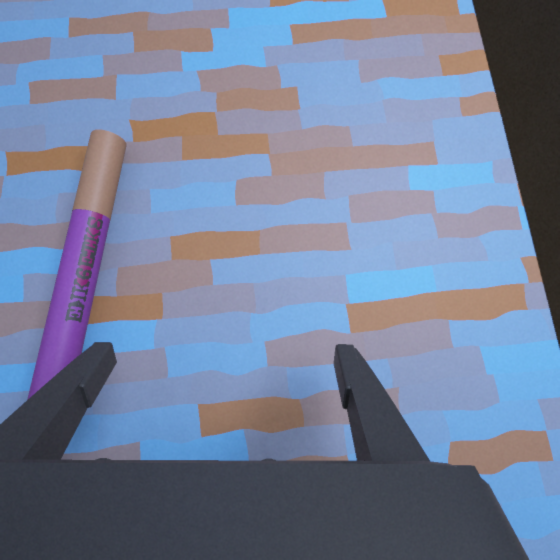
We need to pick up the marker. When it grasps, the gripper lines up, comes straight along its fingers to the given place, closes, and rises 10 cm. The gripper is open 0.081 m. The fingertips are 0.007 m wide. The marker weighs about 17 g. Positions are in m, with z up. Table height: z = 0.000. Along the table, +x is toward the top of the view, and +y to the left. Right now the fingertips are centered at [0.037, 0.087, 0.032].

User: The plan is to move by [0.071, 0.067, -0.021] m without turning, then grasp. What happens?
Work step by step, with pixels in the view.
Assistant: Open fingertips: [2, 196] and [178, 199]
Their height above the table: 0.010 m
Way in: clear.
The fingers overlap it by 0.010 m from their tips.
Width at the pads: 0.015 m
Once gripped, the pads press on it about 5° from head-on.
Weight: about 17 g
Center of mass: [77, 277]
The pads can hold that.
Answer: It's held firmly, and lifts cleanly.
